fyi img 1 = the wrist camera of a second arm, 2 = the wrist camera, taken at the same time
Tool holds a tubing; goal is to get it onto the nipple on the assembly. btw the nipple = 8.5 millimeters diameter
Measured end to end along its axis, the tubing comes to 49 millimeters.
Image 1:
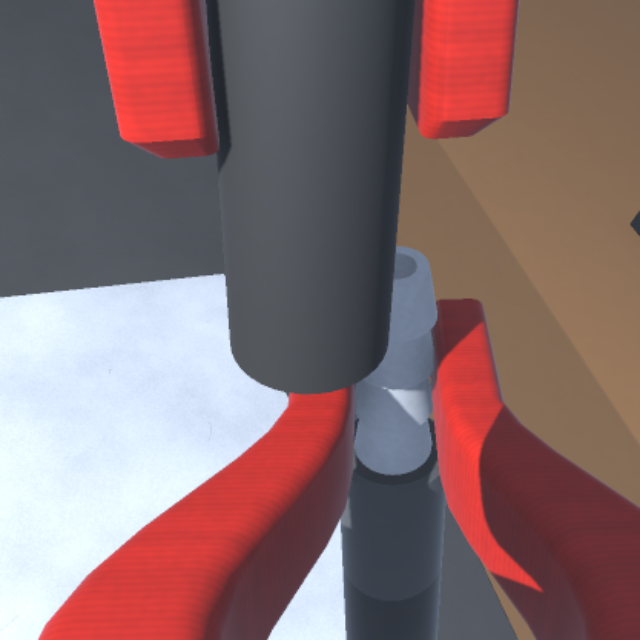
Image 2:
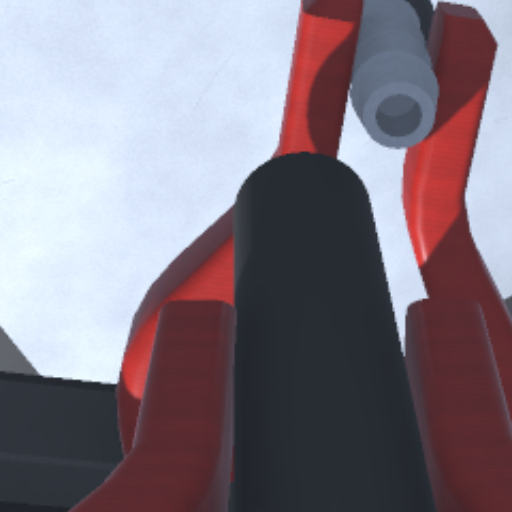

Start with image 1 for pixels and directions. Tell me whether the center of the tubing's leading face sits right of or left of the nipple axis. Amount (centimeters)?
left, 0.7 cm
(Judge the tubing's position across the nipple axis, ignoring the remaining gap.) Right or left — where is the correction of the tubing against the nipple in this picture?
Right
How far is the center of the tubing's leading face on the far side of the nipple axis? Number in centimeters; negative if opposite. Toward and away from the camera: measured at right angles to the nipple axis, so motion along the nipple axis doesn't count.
-1.0
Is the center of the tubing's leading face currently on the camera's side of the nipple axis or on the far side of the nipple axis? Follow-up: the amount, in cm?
camera's side, 1.0 cm
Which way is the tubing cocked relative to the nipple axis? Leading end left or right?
left
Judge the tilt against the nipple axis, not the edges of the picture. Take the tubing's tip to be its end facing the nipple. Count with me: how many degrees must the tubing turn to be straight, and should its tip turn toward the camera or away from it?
1.6 degrees, toward the camera.
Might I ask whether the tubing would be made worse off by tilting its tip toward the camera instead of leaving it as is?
No
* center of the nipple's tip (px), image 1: (394, 265)
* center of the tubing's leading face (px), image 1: (310, 339)
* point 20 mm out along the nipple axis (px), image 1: (396, 63)
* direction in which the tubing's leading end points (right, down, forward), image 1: [-0.08, 0.82, 0.57]
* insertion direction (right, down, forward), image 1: [-0.03, 0.83, 0.55]
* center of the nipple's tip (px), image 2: (398, 115)
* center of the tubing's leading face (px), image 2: (302, 211)
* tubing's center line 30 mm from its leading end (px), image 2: (324, 420)
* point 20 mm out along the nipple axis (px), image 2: (419, 218)
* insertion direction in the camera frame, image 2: [-0.08, -0.45, 0.89]
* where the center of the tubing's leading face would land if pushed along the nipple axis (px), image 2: (302, 208)
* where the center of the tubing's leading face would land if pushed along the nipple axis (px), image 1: (310, 343)
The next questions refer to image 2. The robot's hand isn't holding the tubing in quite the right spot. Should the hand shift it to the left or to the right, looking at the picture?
It should shift it to the right.
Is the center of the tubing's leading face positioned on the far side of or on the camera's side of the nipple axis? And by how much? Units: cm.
far side, 0.9 cm
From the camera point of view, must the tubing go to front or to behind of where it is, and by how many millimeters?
To front, 9 mm
